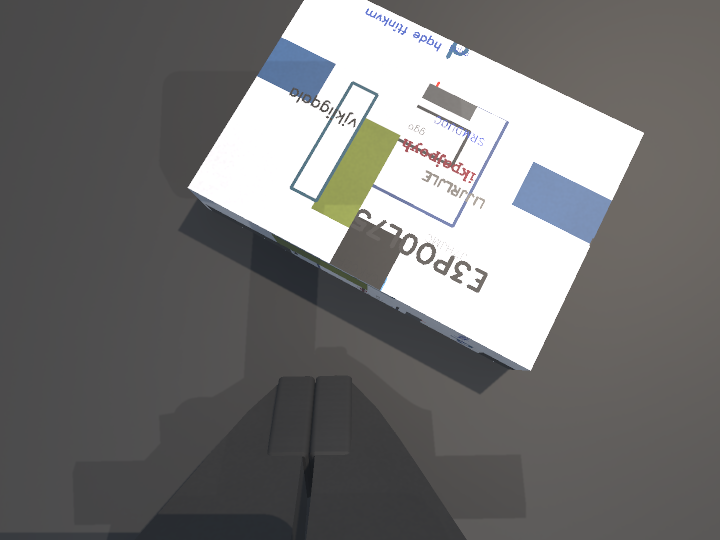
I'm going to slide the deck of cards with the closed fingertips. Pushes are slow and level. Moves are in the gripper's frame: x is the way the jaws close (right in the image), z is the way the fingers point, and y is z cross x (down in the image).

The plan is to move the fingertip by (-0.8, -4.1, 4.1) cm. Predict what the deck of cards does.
It slides, and turns clockwise by about 30° (seen from above).

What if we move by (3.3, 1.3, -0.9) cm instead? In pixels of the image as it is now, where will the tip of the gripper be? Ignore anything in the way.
(473, 467)

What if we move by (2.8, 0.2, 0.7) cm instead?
(443, 376)

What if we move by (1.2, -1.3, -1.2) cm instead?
(374, 396)
